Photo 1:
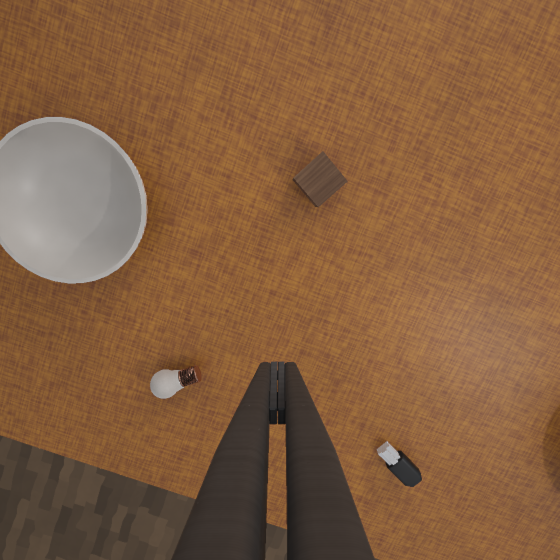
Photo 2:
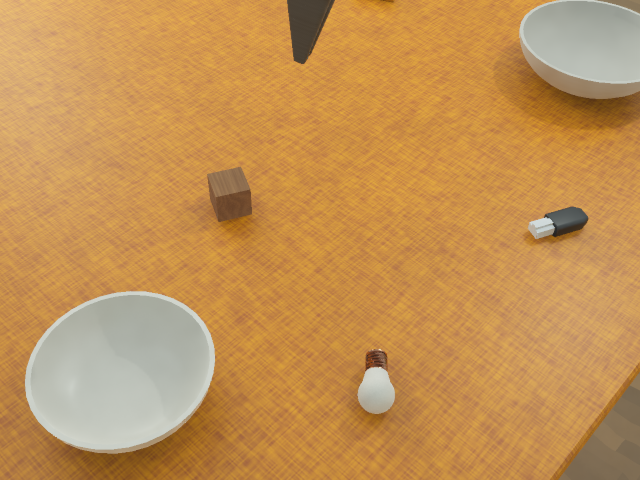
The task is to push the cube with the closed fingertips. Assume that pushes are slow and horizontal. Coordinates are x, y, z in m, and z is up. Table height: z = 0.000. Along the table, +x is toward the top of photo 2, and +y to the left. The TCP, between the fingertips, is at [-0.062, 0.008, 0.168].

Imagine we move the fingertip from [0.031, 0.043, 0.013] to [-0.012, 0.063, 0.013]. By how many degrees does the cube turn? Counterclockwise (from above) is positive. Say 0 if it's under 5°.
0

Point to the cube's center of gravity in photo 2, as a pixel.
[229, 194]
